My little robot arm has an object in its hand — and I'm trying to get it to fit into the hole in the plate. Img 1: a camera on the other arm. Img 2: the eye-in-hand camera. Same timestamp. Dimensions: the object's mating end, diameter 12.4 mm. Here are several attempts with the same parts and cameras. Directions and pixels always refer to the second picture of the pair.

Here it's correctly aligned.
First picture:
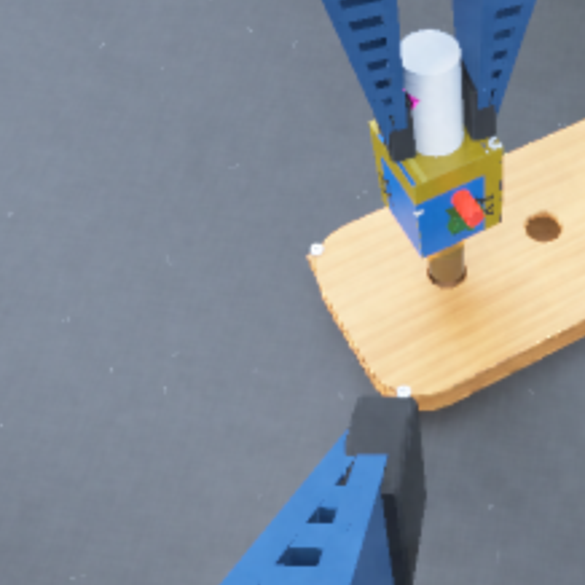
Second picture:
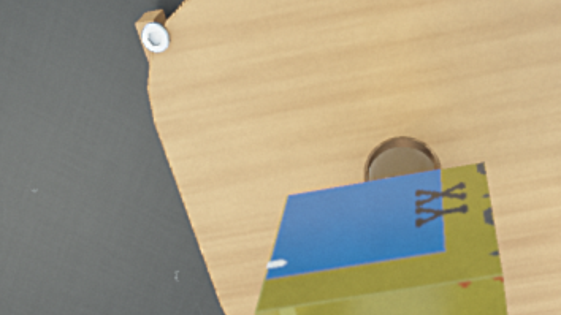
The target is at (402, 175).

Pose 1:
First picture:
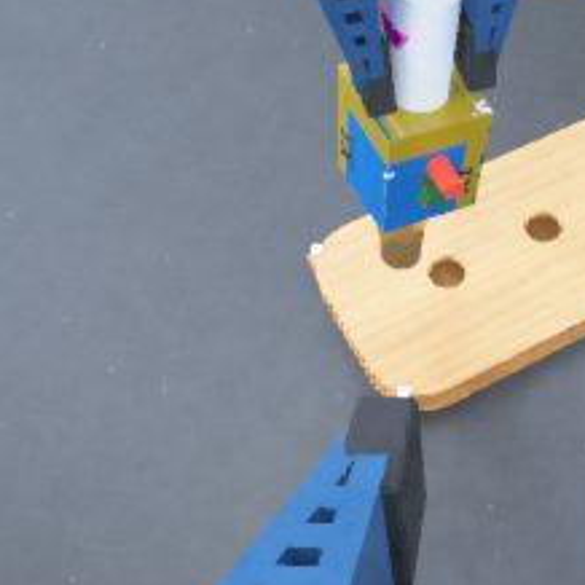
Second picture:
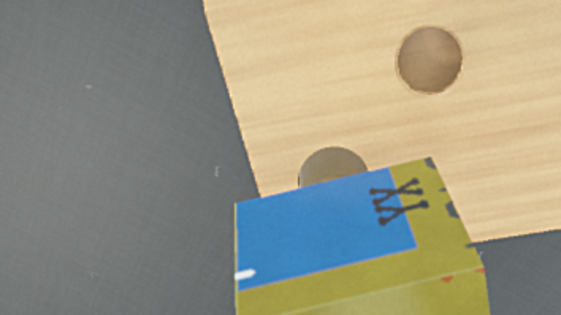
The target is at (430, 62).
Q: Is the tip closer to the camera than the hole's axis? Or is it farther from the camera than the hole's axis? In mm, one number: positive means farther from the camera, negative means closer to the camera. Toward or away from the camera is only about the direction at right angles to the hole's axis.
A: 12
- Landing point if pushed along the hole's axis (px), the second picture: (344, 118)

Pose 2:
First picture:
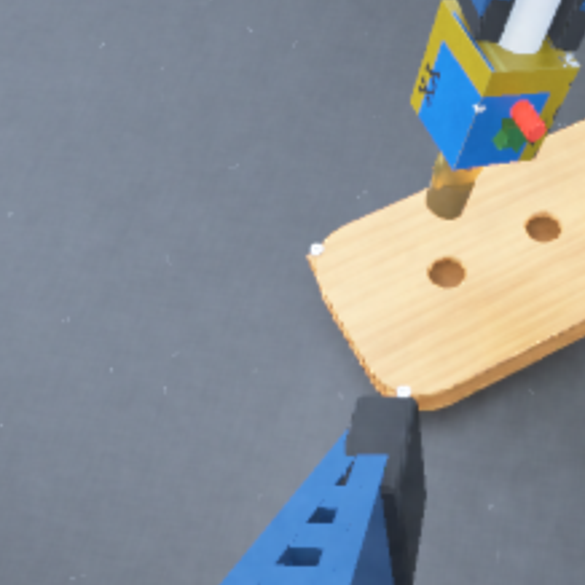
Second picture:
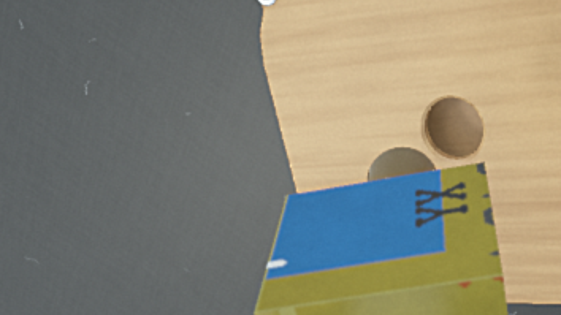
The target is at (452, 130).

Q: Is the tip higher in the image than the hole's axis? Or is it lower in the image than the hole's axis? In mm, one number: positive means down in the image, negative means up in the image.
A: -2
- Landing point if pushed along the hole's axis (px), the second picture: (458, 121)

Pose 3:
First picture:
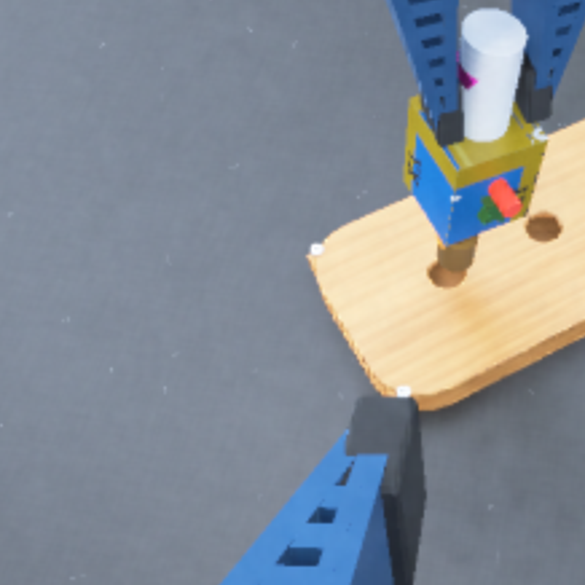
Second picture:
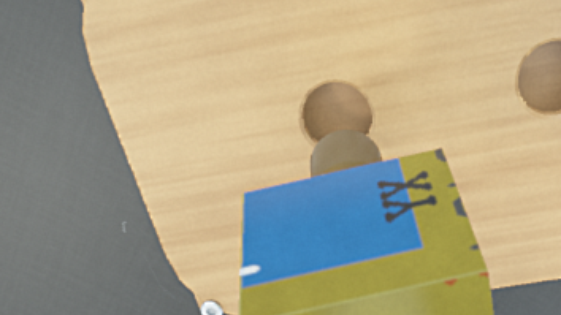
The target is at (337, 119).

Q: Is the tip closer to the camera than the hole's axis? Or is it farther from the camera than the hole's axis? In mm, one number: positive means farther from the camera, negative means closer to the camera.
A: 3
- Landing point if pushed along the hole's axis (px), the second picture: (349, 138)

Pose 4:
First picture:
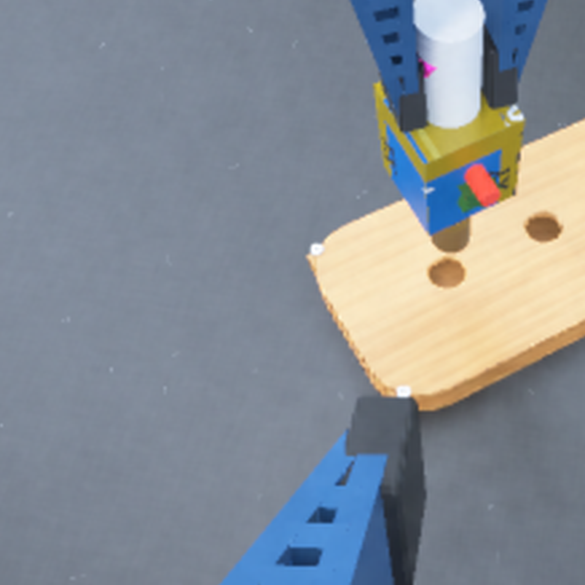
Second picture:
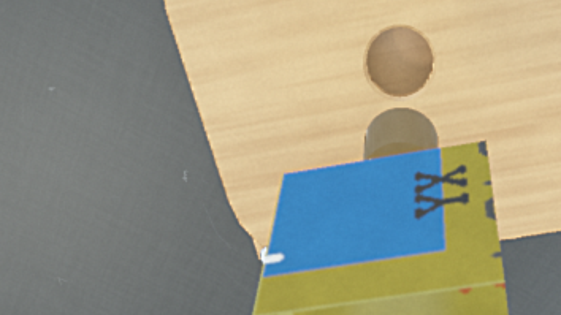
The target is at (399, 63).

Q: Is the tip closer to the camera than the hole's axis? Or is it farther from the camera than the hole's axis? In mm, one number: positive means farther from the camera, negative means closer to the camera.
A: 5
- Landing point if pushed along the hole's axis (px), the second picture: (402, 92)

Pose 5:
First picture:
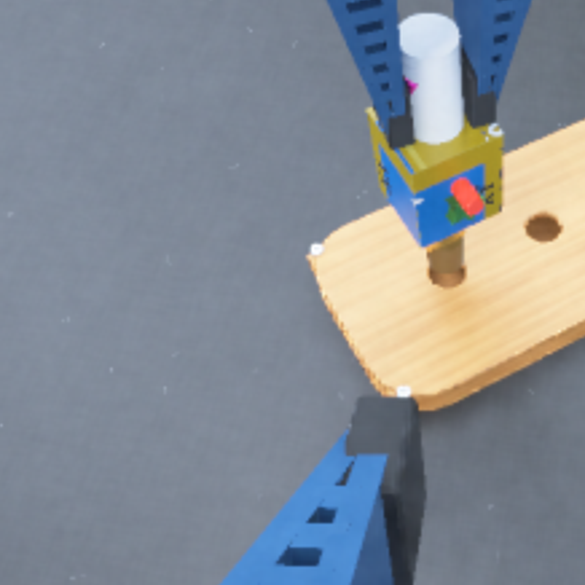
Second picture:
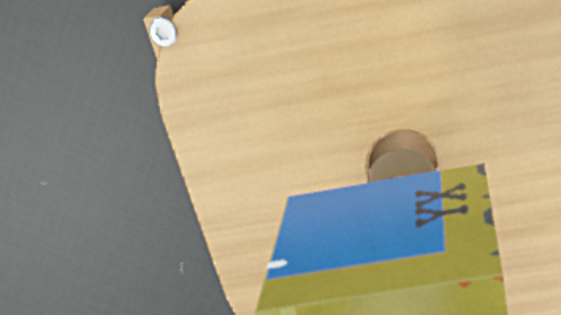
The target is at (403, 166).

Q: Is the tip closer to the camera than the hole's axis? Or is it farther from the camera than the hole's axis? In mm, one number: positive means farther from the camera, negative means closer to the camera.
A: 0
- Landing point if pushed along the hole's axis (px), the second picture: (403, 166)
